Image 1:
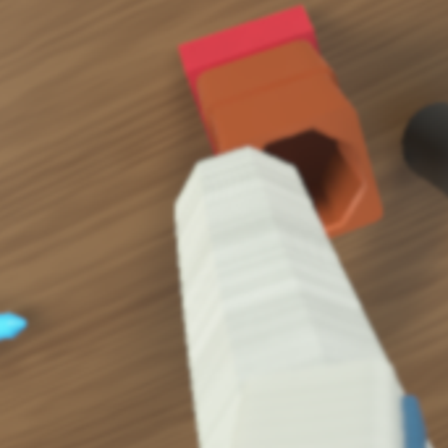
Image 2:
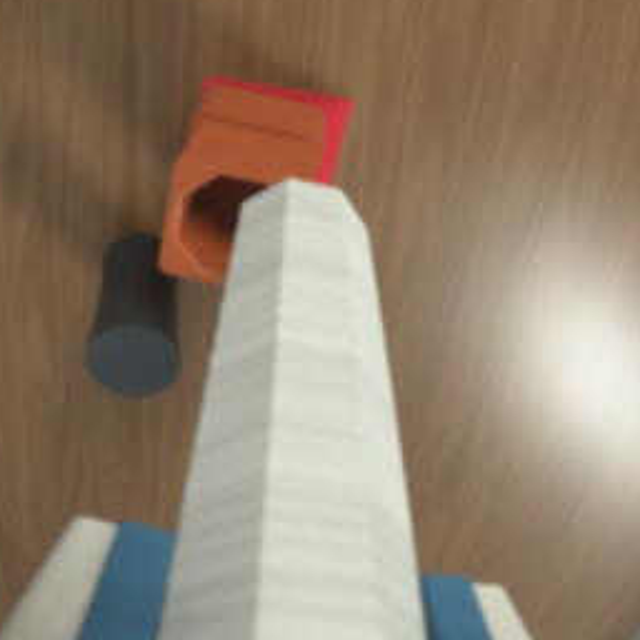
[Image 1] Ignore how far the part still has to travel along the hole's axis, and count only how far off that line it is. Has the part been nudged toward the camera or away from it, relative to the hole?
Toward it
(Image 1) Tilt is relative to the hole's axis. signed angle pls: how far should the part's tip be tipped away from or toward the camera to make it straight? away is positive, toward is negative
-2.1°
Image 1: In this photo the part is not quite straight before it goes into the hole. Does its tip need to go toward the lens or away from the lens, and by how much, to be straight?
Toward the lens, 2.1°
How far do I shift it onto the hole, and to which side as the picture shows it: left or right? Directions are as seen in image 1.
16 mm to the right
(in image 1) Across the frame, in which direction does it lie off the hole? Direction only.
left
